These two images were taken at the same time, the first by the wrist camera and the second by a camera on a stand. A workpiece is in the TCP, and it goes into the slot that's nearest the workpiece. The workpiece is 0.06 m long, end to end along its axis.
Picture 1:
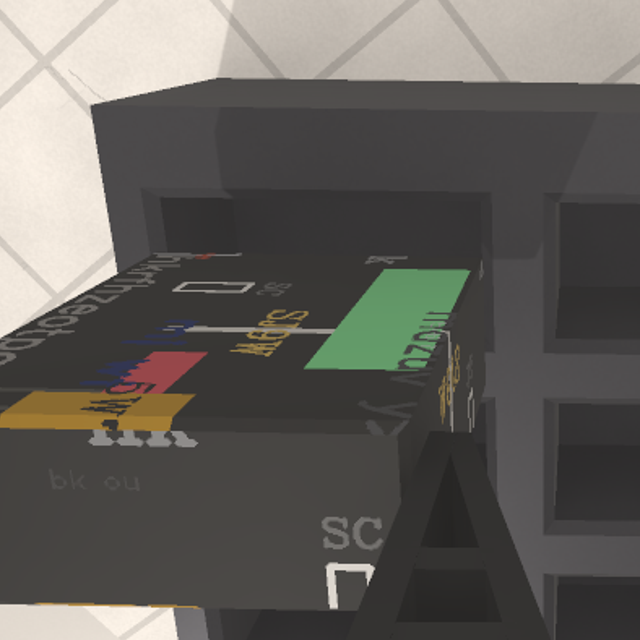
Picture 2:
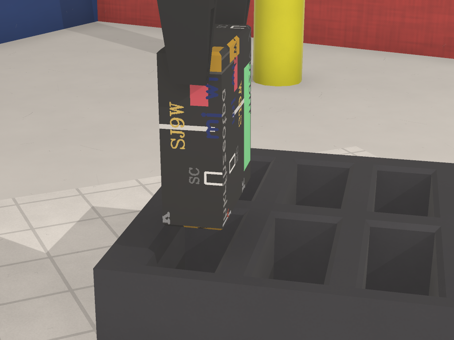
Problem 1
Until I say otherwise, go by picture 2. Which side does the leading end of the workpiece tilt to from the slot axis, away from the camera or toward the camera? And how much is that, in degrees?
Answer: 0°

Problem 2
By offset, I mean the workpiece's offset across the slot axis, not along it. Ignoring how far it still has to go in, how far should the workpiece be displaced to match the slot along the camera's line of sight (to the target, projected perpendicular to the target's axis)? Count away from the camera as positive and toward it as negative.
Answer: -2.5 mm
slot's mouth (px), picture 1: [323, 272]
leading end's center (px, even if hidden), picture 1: [326, 317]
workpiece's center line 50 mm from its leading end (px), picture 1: [193, 470]
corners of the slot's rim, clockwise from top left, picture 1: [154, 199], [479, 204], [482, 341], [174, 337]
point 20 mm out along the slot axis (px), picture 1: [286, 311]
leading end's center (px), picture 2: [209, 201]
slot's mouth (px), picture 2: [197, 234]
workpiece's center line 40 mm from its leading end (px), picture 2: [208, 93]
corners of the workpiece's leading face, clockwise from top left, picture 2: [200, 176], [247, 180], [220, 230], [166, 225]
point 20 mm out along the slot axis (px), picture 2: [197, 183]
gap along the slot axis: 12.0 mm
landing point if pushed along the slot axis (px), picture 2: [209, 231]
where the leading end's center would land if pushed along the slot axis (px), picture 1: [345, 293]

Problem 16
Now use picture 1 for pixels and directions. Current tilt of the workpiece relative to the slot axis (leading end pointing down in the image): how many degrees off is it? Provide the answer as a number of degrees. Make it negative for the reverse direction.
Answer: 1

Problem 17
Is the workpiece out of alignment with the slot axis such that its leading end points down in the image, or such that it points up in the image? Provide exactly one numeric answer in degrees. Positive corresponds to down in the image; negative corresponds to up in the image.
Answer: 1
